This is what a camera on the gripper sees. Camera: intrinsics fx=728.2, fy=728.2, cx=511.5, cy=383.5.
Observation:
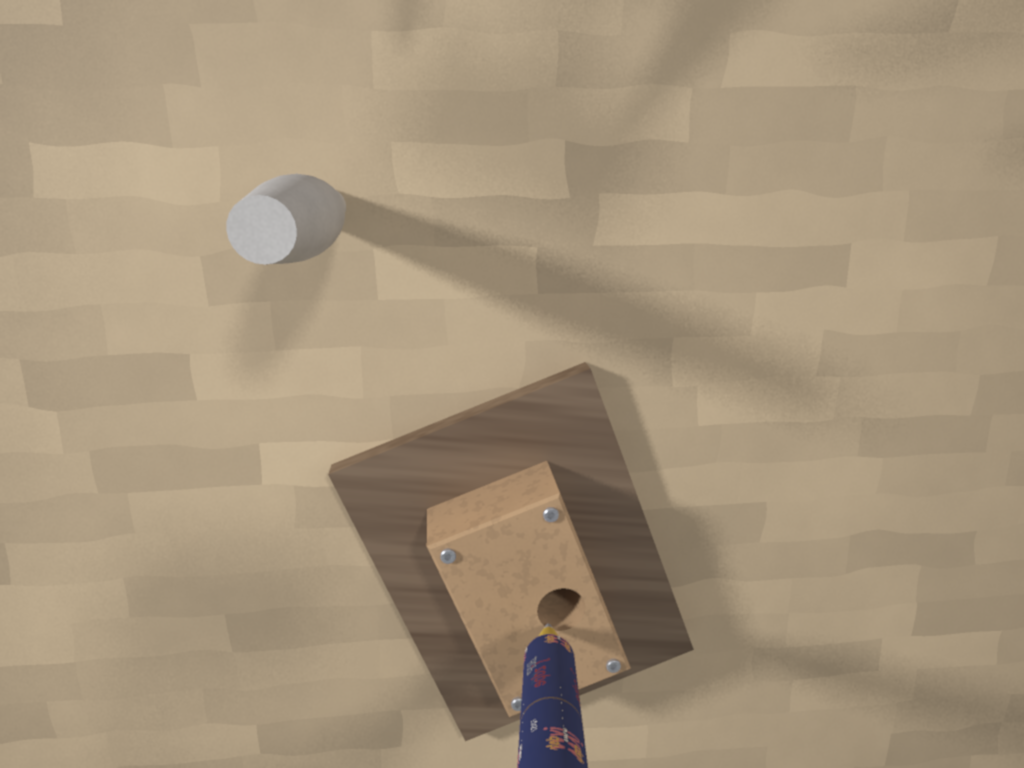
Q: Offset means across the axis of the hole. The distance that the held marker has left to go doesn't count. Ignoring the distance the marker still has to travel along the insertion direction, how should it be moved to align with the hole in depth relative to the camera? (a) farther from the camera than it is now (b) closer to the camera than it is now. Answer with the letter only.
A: b
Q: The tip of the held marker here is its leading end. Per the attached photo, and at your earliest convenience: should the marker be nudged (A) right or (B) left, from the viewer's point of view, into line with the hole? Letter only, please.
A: A
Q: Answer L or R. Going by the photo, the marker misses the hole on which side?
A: L
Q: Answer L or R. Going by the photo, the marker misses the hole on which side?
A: L
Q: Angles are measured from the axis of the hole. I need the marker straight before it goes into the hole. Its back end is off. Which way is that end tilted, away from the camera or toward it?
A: Toward the camera.
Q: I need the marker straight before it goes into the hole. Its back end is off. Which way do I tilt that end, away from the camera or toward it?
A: Away from the camera.
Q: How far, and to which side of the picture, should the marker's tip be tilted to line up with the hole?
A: 4° to the left
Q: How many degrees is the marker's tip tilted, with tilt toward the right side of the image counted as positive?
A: 4°
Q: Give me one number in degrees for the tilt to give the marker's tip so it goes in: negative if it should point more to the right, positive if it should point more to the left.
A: +4°
